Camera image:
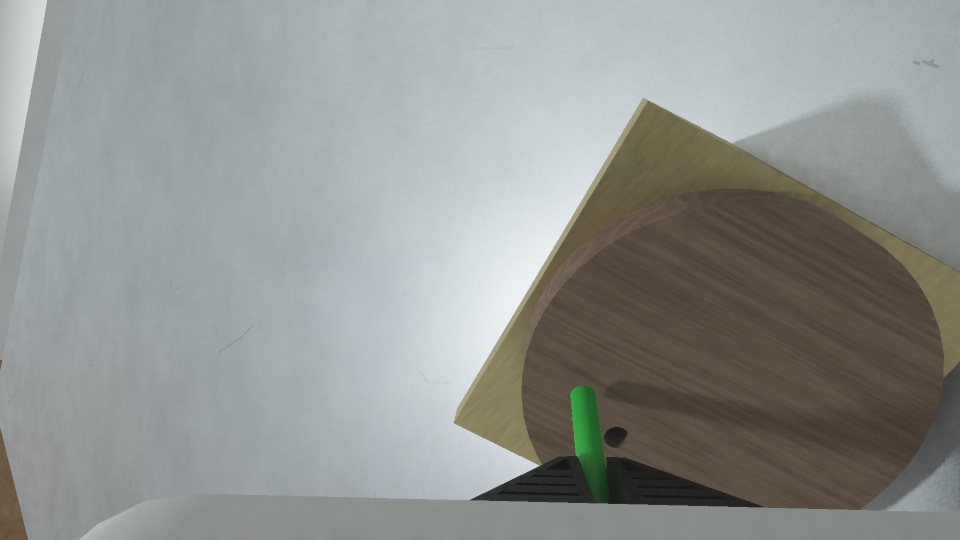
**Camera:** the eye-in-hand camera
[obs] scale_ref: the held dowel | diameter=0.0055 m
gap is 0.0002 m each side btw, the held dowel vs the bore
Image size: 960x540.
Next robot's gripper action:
Tilt the held dowel's back end 14° toward the camera, pivoting on its leading end. Move the held dowel 6.2 mm right and 14.6 mm away from the camera. Then guide it straight in.
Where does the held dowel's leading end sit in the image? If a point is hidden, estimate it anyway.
[583, 394]
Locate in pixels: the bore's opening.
[616, 437]
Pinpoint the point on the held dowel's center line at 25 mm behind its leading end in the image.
[594, 494]
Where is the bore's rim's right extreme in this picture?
[629, 436]
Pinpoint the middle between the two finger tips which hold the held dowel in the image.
[591, 472]
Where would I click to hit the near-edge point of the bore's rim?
[615, 427]
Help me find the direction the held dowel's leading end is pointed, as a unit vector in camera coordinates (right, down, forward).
[0.06, -0.57, 0.82]
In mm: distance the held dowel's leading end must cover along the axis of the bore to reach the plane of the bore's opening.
3.6 mm
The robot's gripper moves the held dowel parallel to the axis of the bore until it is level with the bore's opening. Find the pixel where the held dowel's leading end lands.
[582, 385]
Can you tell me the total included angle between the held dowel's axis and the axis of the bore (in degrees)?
14°
